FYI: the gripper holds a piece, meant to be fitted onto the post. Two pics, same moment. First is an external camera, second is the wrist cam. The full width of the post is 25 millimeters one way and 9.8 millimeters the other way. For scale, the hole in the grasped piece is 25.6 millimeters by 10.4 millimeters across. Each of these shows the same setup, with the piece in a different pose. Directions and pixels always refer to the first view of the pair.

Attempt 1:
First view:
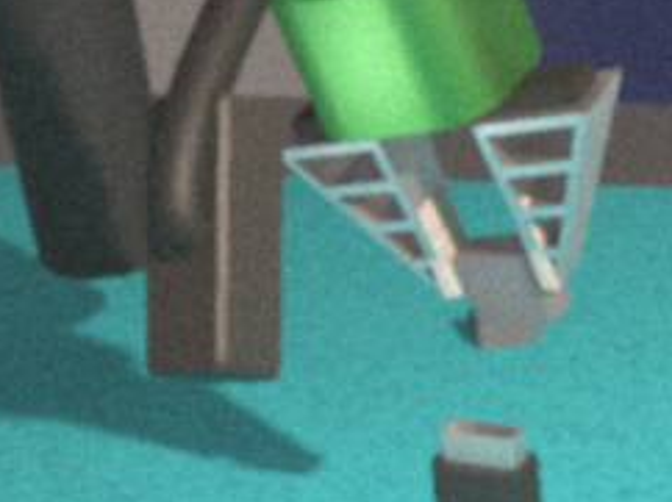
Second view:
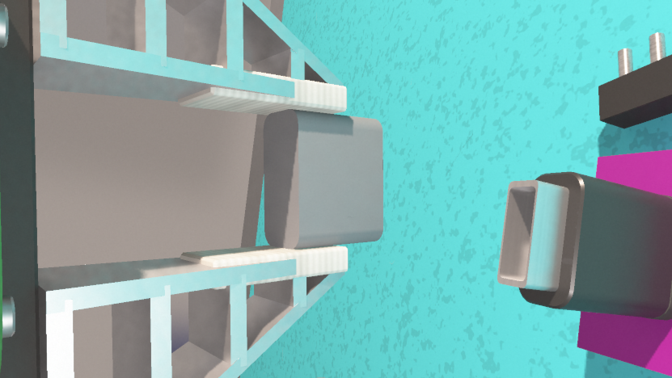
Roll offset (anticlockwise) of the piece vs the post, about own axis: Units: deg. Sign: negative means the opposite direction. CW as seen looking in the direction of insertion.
0
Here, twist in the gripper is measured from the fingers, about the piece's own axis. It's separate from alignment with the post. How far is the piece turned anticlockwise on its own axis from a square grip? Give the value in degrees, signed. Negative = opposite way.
0
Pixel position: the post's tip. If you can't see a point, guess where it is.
(482, 428)
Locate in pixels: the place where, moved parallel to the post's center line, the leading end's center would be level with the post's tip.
(532, 408)
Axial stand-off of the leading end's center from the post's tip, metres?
0.0322 m

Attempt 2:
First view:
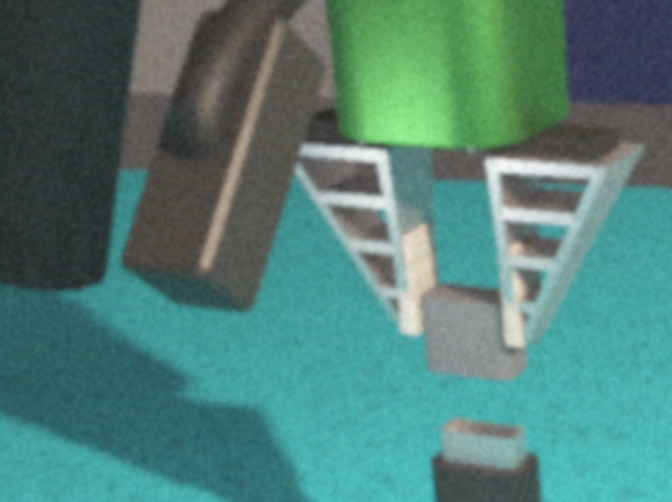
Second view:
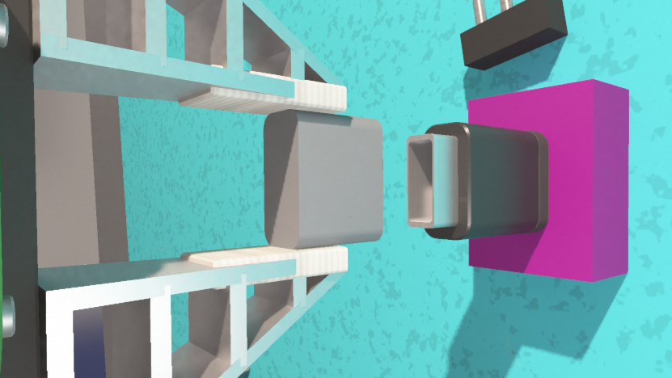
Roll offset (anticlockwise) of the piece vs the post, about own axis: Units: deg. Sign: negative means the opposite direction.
0
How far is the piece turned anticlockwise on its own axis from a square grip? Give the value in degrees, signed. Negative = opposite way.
0
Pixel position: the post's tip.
(482, 428)
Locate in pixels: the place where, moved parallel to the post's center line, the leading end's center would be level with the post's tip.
(482, 428)
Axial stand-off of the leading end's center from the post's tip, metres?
0.0198 m

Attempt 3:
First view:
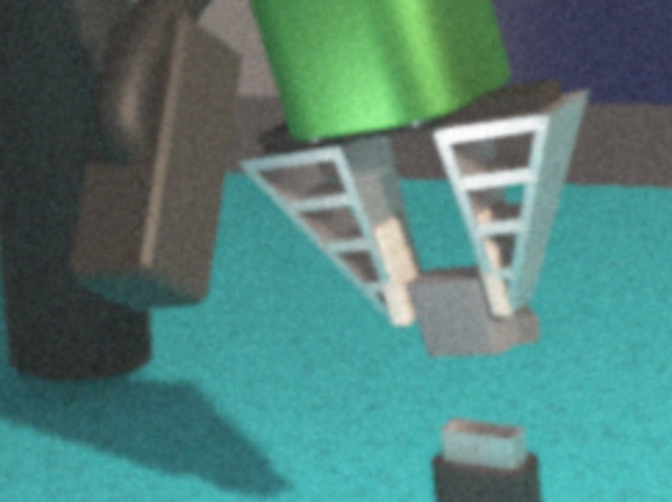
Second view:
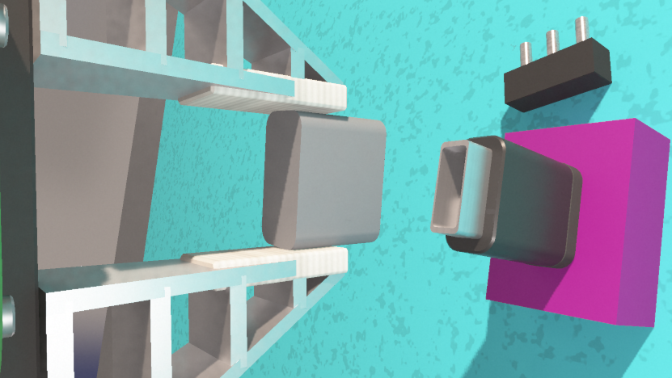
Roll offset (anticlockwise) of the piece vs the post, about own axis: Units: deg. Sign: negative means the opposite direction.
-6
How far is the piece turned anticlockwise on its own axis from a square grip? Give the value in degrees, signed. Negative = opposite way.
-6
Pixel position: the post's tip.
(482, 428)
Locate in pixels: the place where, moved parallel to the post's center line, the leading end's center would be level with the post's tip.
(480, 421)
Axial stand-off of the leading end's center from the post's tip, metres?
0.0244 m

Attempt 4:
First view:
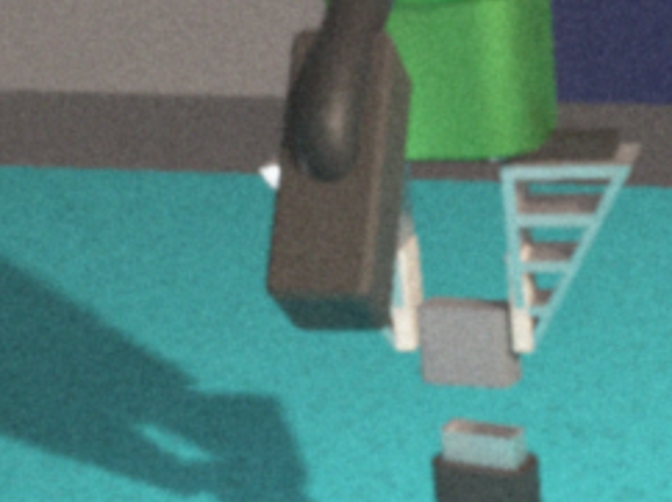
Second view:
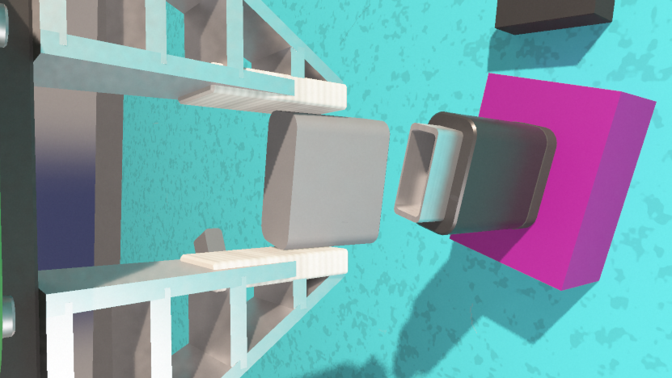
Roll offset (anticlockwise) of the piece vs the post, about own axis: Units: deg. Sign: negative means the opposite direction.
5
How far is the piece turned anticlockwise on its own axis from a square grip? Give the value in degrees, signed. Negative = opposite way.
-11
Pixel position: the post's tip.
(482, 428)
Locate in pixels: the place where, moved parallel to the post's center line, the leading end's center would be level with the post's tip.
(475, 427)
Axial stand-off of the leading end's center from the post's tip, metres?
0.0158 m

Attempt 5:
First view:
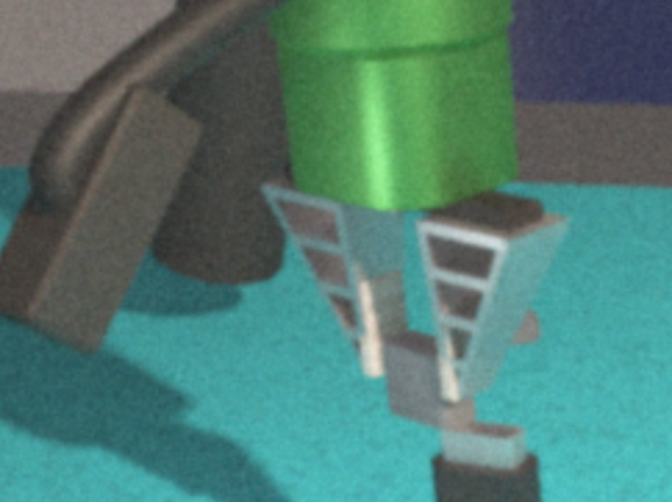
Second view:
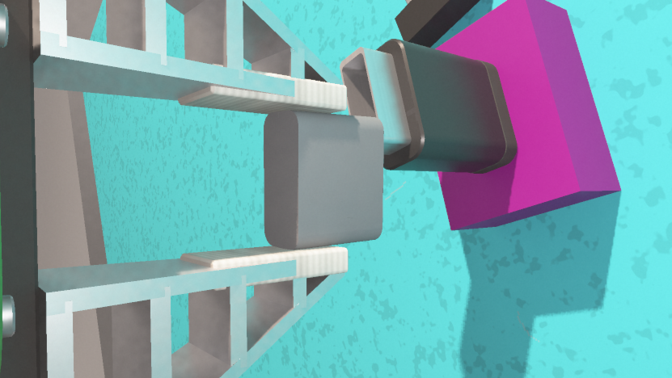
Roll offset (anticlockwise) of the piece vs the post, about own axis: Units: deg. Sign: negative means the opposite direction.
-20
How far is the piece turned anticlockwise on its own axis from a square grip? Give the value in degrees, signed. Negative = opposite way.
-3
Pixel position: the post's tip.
(482, 428)
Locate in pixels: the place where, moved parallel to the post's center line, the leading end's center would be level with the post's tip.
(432, 417)
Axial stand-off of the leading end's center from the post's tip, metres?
0.0006 m
